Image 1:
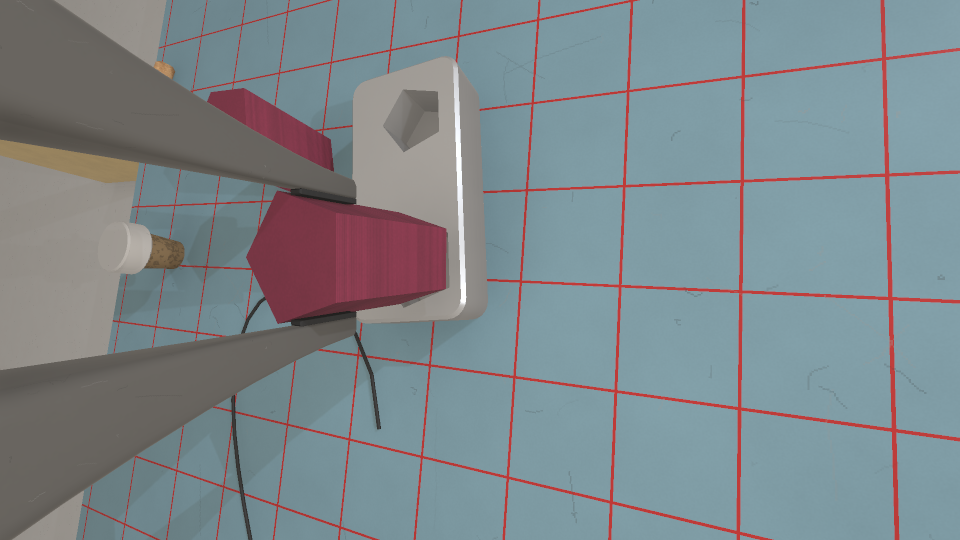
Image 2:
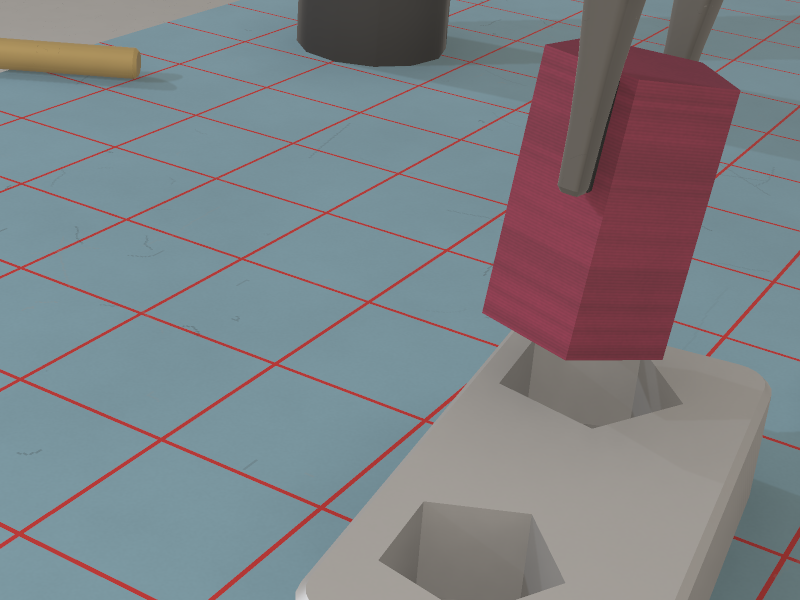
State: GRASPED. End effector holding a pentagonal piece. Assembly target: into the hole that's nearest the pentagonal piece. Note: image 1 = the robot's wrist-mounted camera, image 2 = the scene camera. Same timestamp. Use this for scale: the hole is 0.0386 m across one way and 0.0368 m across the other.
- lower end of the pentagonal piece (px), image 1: x=411, y=258
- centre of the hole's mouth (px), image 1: x=415, y=263
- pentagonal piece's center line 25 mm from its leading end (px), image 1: x=370, y=258
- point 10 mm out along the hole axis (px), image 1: x=402, y=260
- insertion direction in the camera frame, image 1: [0.37, 0.12, 0.92]
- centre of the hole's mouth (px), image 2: x=590, y=378
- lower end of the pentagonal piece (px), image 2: x=574, y=326
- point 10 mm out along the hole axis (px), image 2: x=596, y=337
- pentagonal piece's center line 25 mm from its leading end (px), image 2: x=603, y=215
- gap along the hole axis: 11 mm
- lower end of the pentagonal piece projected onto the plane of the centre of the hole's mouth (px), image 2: x=567, y=372
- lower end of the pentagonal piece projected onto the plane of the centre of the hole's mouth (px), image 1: x=425, y=262
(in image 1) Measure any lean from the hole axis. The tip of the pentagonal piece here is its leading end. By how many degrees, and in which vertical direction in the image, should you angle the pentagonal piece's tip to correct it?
9° down
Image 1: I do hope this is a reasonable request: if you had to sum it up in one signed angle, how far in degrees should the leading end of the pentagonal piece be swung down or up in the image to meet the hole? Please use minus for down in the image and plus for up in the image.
-9°
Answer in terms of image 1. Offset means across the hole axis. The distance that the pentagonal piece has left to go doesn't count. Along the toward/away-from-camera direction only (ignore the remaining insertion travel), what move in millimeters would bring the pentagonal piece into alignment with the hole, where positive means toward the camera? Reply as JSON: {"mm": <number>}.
{"mm": -5}
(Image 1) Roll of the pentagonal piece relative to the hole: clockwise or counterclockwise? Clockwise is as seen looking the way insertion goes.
clockwise
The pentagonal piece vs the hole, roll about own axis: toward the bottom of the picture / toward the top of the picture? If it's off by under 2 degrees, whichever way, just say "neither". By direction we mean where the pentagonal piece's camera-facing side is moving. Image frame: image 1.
down
